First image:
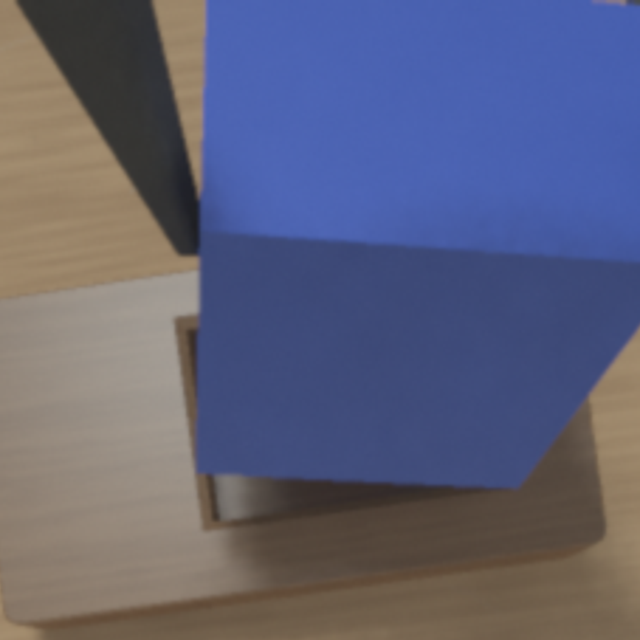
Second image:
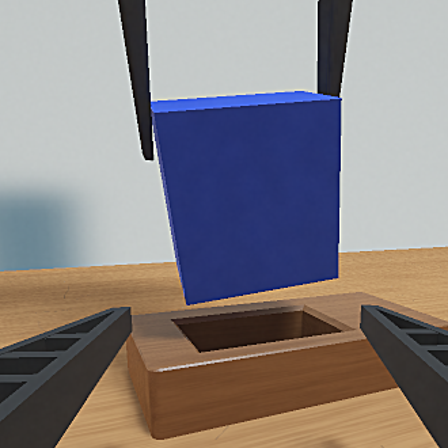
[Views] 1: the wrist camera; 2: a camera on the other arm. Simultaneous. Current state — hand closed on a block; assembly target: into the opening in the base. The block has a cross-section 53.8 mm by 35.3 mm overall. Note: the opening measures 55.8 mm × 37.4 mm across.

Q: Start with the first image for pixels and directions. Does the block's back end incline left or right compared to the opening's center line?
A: right

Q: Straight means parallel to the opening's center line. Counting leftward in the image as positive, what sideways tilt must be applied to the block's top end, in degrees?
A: 6°

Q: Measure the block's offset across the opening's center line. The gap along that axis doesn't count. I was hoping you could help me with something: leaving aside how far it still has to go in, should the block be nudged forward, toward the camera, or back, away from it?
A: back

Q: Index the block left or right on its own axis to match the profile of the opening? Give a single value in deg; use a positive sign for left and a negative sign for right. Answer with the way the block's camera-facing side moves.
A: -8

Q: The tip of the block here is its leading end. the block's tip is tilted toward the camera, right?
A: yes

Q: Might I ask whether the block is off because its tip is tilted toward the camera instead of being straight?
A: Yes

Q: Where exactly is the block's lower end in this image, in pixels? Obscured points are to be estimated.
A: (357, 385)

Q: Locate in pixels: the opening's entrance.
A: (343, 402)

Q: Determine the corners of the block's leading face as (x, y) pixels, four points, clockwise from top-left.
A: (200, 283), (507, 303), (517, 488), (195, 474)

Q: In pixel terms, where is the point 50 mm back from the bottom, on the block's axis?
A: (425, 169)

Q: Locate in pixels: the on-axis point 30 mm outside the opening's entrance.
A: (347, 350)

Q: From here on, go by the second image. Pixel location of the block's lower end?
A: (253, 271)

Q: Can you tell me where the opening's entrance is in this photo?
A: (260, 324)

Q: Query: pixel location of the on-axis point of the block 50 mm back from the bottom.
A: (241, 130)

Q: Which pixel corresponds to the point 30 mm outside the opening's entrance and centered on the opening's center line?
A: (260, 245)

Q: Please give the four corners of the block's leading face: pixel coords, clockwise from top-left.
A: (176, 264), (305, 244), (338, 278), (186, 306)

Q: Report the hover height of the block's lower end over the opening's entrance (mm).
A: 20.3 mm

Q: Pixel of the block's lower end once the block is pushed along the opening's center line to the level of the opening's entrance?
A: (253, 322)

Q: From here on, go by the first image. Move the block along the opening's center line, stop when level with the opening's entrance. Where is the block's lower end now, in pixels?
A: (353, 416)
